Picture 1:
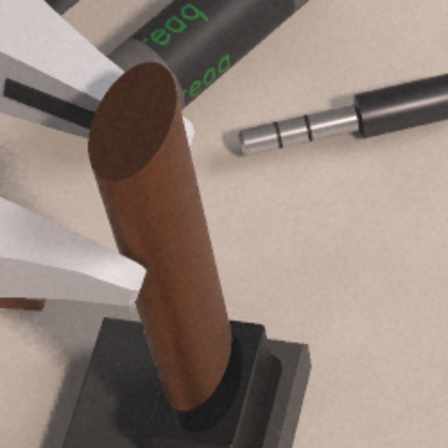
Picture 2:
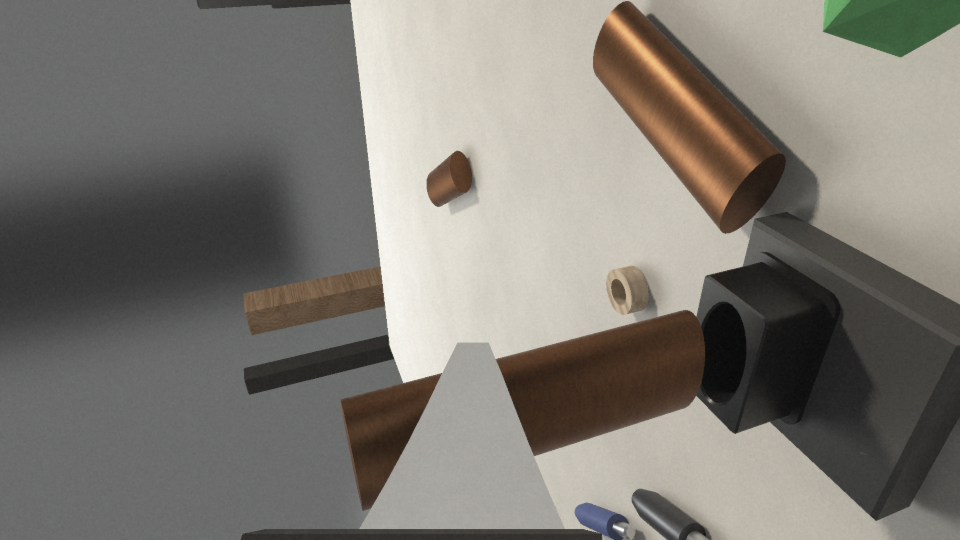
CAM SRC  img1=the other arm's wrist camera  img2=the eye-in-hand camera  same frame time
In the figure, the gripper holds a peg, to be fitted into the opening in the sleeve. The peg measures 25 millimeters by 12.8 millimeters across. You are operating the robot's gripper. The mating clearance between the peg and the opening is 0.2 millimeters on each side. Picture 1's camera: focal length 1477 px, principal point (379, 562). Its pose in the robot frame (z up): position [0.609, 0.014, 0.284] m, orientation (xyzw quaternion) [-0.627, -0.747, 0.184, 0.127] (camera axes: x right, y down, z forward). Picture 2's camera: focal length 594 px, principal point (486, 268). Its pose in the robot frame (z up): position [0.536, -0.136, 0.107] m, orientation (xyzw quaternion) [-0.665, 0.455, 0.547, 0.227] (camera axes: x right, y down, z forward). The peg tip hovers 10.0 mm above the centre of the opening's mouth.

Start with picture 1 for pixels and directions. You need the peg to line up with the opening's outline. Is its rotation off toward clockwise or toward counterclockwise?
It's off toward clockwise.
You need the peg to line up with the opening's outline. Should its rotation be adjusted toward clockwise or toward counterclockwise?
It should be adjusted toward counterclockwise.
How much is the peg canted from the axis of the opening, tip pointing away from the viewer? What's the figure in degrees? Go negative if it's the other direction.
0
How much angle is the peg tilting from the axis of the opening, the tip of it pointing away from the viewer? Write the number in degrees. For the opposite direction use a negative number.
0
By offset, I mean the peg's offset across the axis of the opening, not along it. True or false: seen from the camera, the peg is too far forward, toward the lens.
True
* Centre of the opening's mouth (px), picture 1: (207, 378)
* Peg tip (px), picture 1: (197, 358)
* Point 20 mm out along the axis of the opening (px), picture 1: (192, 322)
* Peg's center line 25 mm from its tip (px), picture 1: (176, 282)
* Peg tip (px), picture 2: (681, 361)
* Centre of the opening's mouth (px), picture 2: (719, 355)
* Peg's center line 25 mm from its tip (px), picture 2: (573, 392)
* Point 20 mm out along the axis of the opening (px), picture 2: (638, 379)
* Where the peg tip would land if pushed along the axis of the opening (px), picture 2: (721, 349)
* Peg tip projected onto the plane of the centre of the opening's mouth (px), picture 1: (204, 385)
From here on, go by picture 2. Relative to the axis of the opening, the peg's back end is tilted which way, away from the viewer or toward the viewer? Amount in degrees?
0°
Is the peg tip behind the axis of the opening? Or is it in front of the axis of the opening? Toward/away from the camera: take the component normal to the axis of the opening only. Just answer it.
In front
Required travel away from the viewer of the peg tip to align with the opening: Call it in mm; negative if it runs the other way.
1
